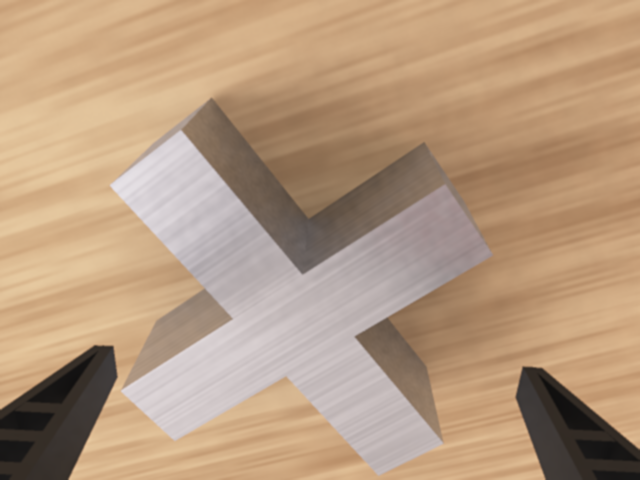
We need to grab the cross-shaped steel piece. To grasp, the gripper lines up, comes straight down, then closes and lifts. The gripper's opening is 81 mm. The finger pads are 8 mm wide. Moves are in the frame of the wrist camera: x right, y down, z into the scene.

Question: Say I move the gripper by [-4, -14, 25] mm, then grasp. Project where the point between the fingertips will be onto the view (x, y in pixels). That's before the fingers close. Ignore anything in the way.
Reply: [299, 291]

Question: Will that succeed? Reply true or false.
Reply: true
